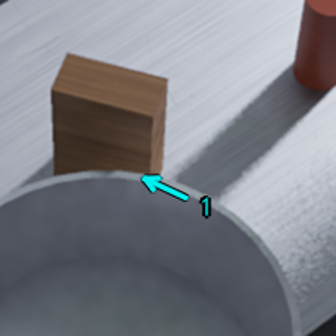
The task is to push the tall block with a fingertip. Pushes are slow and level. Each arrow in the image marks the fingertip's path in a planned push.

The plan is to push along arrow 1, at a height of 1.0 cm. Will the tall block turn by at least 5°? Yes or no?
No
